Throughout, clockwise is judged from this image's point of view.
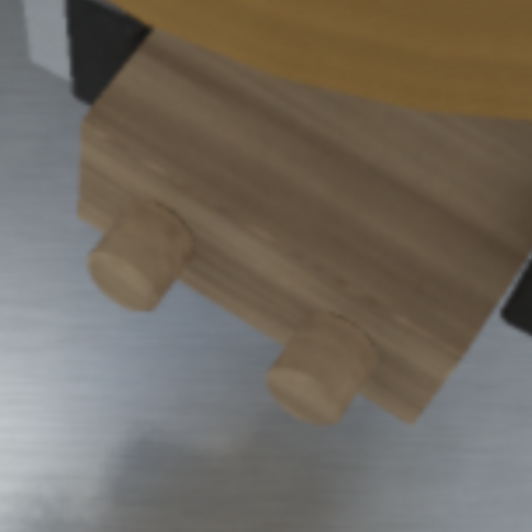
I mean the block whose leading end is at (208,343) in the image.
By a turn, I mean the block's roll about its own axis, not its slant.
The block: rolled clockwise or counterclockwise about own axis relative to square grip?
clockwise
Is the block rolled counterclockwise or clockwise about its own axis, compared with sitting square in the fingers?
clockwise
